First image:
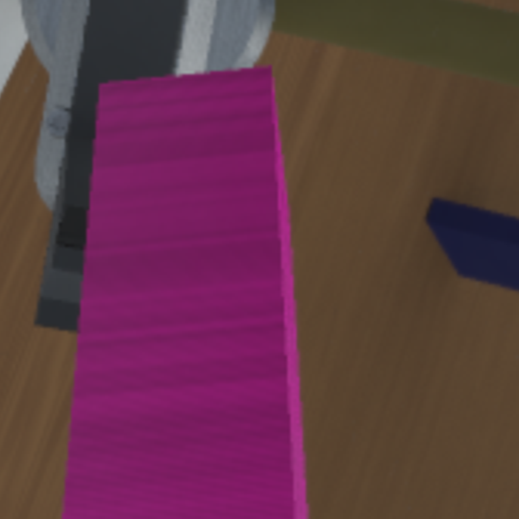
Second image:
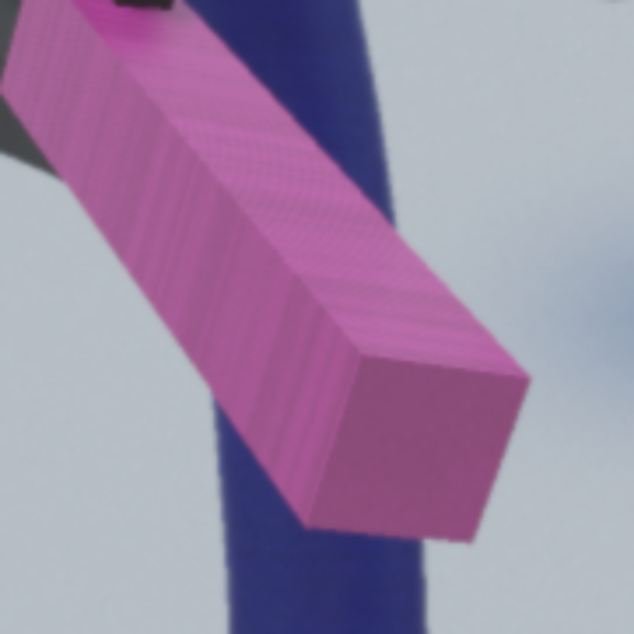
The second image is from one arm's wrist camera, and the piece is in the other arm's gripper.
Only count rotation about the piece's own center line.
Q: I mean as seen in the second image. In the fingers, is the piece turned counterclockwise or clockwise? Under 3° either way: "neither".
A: clockwise
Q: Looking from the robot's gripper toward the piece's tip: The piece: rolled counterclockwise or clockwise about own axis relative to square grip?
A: counterclockwise
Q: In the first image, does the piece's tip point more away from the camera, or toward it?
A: away
